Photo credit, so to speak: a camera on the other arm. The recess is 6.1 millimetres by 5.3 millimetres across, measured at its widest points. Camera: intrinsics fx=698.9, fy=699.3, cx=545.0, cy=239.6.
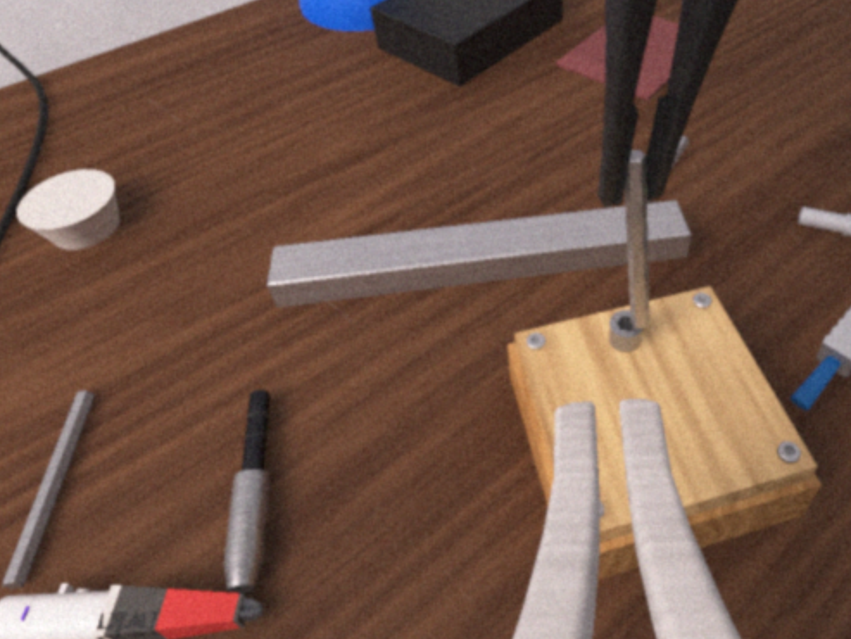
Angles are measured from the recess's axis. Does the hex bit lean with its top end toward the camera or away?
away
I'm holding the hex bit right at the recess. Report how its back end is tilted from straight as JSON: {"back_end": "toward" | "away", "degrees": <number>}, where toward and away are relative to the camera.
{"back_end": "away", "degrees": 3}
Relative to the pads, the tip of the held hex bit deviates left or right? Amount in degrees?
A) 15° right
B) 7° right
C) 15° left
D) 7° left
B
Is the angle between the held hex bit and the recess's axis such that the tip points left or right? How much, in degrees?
right, 6°
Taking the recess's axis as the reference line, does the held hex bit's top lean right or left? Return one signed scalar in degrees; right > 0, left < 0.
-6
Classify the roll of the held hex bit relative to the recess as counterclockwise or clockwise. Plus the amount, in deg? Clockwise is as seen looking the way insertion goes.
Hard to tell from this view: somewhere between 8° counterclockwise and 36° counterclockwise. I'd look again from closer, or from another side.
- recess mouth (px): (626, 323)
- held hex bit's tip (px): (640, 322)
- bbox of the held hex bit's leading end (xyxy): [631, 316, 649, 329]
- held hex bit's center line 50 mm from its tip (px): (635, 190)
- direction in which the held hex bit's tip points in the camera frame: [0.11, 0.74, 0.66]
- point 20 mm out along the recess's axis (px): (631, 279)
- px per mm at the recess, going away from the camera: 2.6
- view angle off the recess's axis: 38°
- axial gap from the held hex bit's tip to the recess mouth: 1.5 mm
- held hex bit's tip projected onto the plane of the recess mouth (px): (639, 325)
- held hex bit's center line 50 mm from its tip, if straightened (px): (656, 198)
